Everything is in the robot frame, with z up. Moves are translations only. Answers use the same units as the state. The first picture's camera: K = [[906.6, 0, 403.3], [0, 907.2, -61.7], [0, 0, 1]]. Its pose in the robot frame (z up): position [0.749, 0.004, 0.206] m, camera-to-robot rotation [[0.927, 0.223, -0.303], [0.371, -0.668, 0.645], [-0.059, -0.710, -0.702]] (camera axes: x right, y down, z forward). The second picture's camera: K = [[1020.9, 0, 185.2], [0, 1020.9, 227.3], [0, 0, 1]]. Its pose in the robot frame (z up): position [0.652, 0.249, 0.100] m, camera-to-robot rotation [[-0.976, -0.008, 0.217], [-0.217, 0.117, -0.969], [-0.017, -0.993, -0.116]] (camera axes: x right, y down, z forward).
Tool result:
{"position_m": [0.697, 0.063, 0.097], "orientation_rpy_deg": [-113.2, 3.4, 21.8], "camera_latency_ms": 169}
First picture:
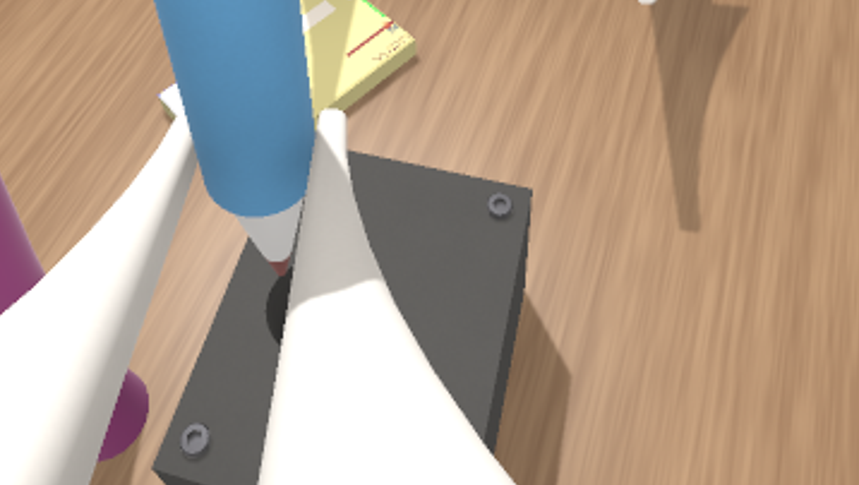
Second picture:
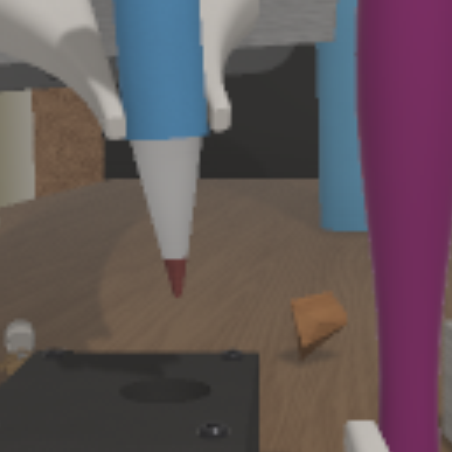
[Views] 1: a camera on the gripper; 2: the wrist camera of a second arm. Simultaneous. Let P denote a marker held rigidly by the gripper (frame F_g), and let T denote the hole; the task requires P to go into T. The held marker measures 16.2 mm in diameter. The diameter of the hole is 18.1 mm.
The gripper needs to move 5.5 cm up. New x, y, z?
[0.697, 0.063, 0.152]
